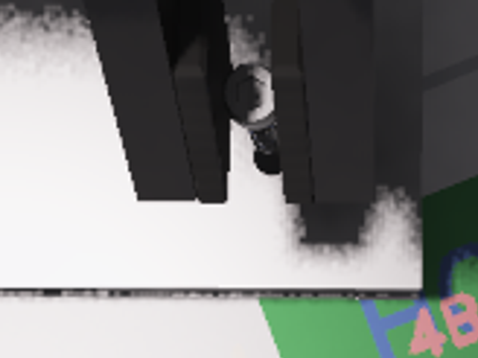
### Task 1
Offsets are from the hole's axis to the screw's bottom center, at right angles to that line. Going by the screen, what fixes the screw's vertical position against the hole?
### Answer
Bring it higher

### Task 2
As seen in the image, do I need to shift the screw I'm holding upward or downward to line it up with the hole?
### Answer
upward

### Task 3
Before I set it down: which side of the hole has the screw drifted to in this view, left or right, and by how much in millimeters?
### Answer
Right, 1.4 millimeters

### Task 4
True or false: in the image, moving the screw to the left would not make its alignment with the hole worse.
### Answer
True
